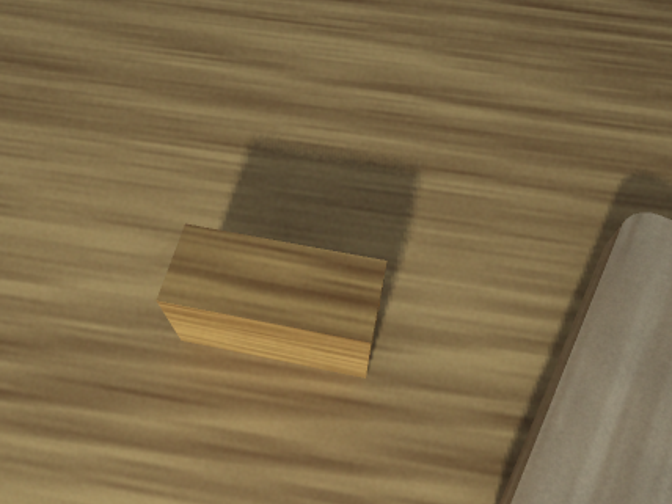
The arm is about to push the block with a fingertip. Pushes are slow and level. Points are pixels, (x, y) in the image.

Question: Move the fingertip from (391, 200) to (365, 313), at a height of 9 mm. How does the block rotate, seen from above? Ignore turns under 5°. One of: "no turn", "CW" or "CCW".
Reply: CW
